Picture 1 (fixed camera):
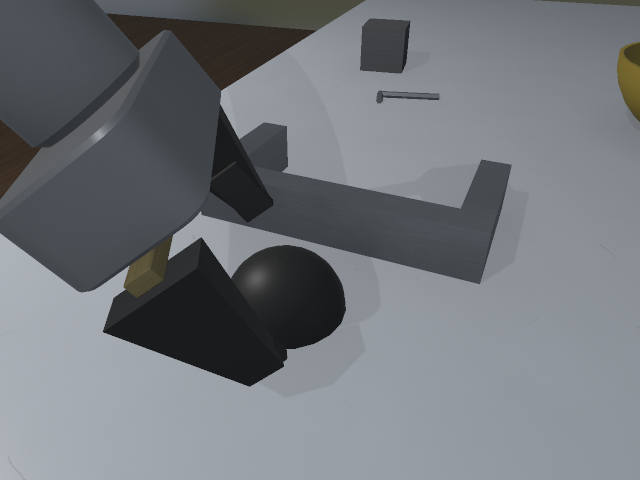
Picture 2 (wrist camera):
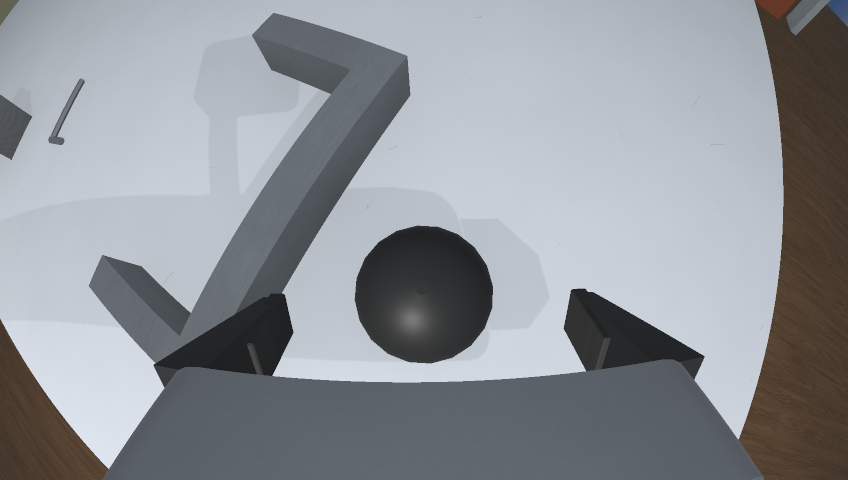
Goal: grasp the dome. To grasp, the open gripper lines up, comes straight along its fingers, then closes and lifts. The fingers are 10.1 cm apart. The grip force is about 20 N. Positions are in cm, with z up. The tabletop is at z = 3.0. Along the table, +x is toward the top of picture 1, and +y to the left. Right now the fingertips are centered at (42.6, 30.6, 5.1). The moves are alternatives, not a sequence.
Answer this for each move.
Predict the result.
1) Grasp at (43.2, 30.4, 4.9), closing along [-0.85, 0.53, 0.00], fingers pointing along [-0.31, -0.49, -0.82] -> A finger hits the U-shaped steel part on the way in.
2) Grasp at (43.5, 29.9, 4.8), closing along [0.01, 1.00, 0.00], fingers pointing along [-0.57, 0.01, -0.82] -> It slips out of the fingers as they lift.
